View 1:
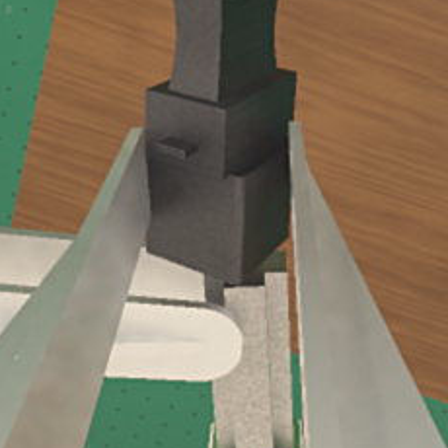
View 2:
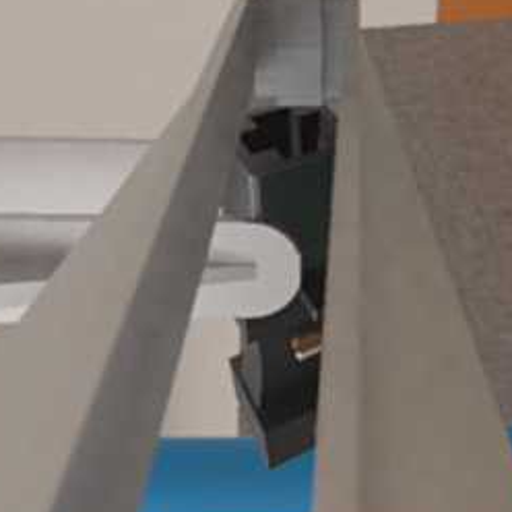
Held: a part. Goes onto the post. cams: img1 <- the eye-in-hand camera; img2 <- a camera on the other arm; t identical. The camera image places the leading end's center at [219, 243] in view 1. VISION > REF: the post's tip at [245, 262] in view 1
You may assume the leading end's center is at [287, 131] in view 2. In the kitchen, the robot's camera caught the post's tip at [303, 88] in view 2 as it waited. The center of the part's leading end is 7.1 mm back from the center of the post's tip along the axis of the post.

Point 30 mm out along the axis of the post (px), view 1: [238, 141]
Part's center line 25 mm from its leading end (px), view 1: [223, 138]
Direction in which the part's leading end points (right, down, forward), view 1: [-0.07, 0.95, 0.31]
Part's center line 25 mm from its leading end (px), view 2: [292, 238]
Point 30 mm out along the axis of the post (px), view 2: [305, 222]
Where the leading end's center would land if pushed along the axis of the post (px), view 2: [286, 98]
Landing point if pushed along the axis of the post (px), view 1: [221, 271]

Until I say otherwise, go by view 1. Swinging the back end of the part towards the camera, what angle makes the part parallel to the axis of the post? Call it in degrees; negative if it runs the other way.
1

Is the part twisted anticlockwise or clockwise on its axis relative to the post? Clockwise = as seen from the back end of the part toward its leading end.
Clockwise

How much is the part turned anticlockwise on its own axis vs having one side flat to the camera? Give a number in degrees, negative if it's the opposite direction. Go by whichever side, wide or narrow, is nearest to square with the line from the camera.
-32

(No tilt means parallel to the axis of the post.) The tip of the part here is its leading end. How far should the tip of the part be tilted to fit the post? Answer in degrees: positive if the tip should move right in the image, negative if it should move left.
+6°

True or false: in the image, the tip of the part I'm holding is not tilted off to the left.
False

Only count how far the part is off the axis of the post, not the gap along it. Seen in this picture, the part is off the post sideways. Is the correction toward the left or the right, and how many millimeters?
Toward the right, 6 mm

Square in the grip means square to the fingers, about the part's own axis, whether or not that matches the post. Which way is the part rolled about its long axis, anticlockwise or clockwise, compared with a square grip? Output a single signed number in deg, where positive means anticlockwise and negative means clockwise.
-29

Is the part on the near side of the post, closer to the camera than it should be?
Yes

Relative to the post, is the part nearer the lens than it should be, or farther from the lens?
Nearer
